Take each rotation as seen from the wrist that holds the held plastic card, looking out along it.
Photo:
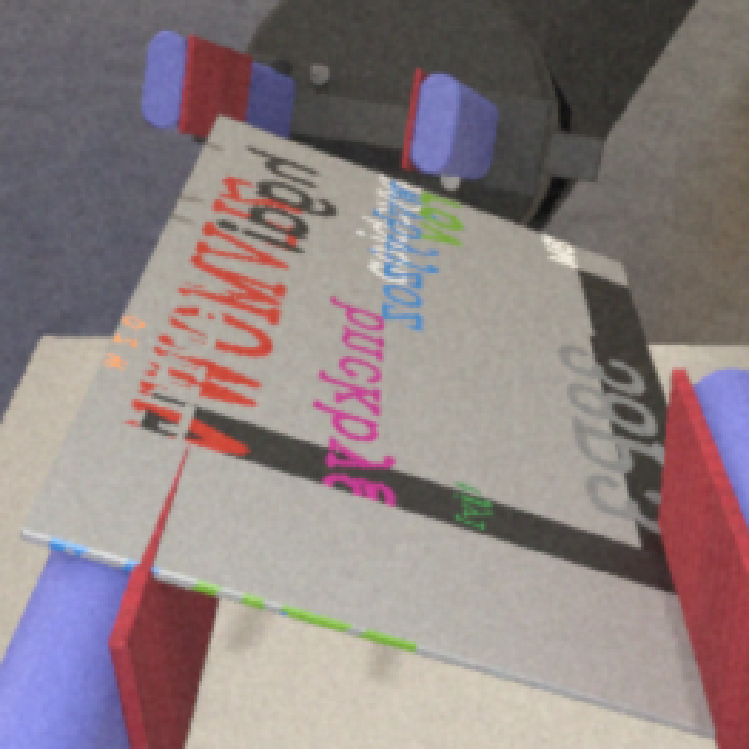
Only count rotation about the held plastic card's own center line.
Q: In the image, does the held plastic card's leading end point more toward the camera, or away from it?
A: Away
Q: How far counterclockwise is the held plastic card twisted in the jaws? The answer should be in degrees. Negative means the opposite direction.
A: -22
